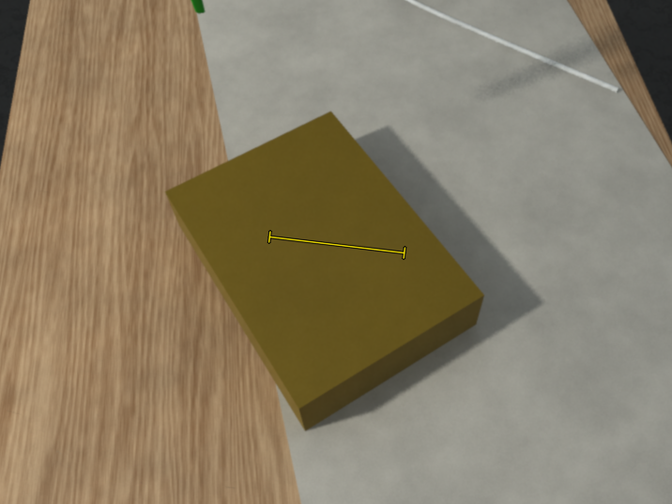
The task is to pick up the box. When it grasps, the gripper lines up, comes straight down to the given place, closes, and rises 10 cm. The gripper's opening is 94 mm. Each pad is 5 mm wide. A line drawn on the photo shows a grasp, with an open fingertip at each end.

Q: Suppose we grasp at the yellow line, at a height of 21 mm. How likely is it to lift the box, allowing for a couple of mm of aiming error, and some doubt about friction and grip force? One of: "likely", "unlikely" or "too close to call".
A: unlikely
